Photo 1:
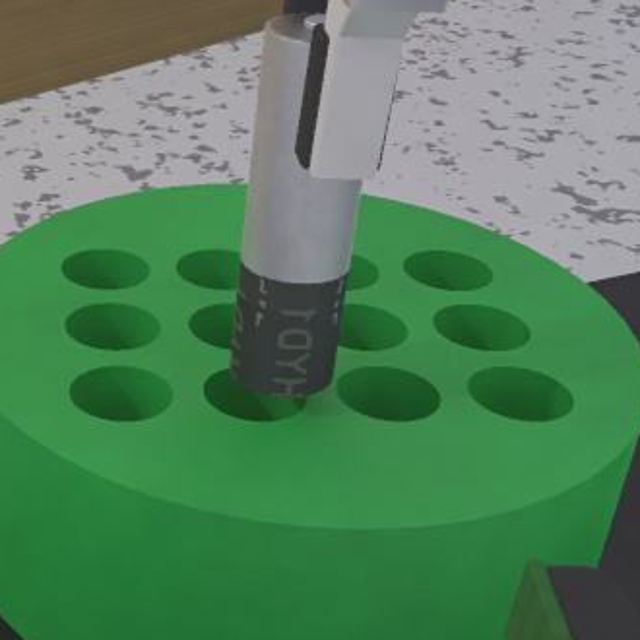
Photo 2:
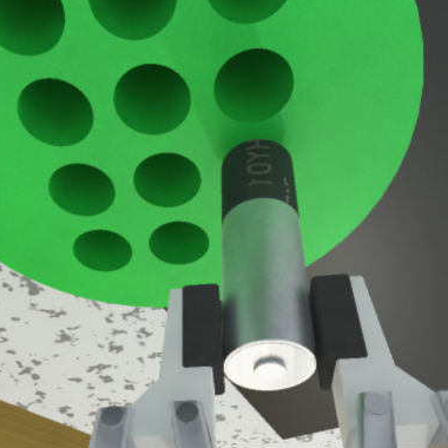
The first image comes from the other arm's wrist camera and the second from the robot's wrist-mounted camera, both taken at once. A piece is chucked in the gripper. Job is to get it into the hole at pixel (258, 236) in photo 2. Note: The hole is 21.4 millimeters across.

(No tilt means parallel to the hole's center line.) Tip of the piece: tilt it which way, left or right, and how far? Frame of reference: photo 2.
2° to the left
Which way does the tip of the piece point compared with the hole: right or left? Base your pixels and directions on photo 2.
Right
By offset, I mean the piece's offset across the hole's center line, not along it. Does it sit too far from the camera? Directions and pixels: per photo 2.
No.
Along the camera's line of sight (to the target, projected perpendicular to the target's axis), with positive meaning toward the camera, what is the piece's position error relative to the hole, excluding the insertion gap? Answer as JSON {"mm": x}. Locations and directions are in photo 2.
{"mm": 32.4}
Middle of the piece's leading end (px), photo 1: (280, 372)
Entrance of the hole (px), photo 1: (121, 392)
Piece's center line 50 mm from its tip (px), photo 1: (310, 136)
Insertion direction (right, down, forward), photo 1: [-0.02, 0.83, 0.56]
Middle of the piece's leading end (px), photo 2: (256, 168)
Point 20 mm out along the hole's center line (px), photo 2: (262, 279)
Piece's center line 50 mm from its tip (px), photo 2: (265, 299)
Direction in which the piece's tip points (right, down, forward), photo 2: [0.05, -0.82, 0.58]
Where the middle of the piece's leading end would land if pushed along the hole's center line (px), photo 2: (255, 158)
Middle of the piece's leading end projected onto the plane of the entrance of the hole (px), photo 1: (278, 392)
